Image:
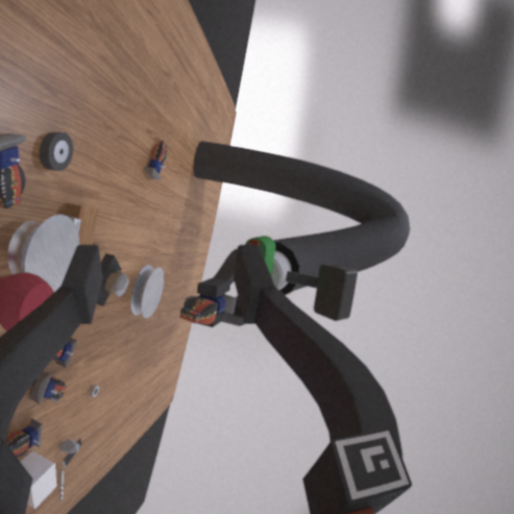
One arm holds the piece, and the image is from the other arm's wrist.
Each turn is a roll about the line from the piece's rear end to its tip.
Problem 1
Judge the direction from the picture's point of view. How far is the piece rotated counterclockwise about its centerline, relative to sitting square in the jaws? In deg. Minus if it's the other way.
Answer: -7

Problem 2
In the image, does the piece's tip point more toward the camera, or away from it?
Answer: Toward
